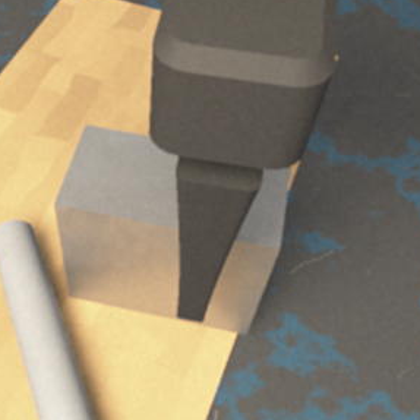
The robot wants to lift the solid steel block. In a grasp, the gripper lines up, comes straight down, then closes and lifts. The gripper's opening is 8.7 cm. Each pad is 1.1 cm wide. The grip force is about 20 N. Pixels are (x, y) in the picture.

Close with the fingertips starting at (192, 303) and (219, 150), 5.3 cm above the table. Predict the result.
It swings in the fingers, since they grip too far from its center of mass.
